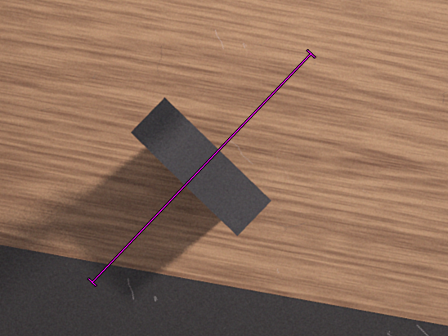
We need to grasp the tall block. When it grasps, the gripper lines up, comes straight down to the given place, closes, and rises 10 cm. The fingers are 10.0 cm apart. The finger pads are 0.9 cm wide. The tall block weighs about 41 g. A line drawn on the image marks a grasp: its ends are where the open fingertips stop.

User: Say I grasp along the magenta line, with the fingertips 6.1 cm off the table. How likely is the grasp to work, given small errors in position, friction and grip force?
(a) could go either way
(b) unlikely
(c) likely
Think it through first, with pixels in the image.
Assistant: Open fingertips: [92, 282] and [311, 53]
Way in: clear.
The fingers overlap it by 0.9 cm from their tips.
Width at the pads: 1.4 cm
Once gripped, the pads press on it head-on.
Weight: about 41 g
Center of mass: [205, 165], 0.0 cm horizontally from the middle of where it's gripped
The pads can hold that.
Answer: c
